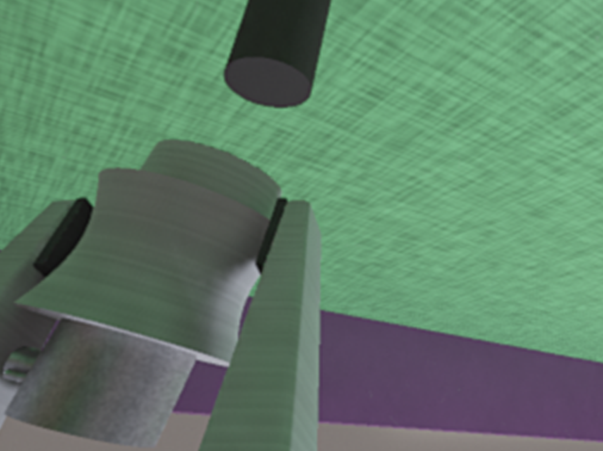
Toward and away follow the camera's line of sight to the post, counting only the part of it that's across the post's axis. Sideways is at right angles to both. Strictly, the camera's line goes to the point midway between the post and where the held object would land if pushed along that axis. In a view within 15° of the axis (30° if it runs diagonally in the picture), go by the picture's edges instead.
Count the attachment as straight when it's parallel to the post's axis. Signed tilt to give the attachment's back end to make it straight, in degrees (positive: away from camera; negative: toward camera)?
-7°
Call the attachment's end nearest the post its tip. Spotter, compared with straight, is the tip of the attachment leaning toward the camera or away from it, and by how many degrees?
Toward the camera, 7°
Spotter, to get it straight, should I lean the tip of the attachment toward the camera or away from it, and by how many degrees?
Away from the camera, 7°
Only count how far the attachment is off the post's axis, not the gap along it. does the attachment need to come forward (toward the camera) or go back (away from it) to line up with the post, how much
back, 3 mm
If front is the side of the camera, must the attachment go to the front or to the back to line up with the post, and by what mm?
To the back, 3 mm.
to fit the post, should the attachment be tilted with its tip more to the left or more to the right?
left
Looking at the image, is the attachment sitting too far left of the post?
Yes
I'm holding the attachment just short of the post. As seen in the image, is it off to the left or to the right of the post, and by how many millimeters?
To the left, 4 mm
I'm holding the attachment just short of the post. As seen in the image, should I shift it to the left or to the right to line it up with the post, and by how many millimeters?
To the right, 4 mm
